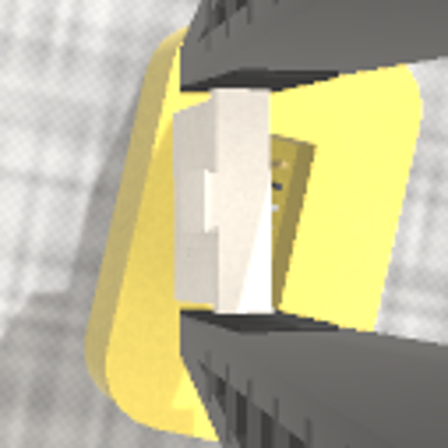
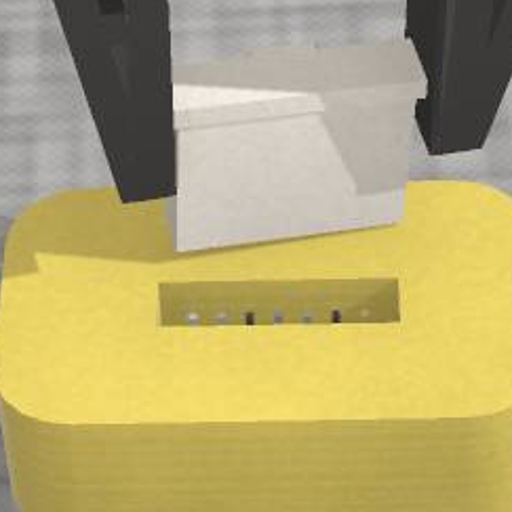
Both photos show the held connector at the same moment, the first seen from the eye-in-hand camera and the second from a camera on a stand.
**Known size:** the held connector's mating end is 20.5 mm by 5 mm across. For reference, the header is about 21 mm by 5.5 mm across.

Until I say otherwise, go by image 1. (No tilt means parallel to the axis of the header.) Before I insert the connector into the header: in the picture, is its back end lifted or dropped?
Lifted
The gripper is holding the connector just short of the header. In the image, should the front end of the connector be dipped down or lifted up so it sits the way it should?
up
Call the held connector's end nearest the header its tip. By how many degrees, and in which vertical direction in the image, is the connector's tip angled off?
4° down
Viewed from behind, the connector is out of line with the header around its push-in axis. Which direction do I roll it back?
Clockwise
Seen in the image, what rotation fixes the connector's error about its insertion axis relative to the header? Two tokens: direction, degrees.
clockwise 13
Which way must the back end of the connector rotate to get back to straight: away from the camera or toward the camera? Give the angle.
Toward the camera, 2°
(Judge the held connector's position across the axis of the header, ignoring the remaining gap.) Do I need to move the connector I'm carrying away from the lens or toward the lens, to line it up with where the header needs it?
I need to move it away from the lens.
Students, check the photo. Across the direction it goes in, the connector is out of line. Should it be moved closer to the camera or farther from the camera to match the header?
Farther
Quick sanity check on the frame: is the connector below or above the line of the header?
Above
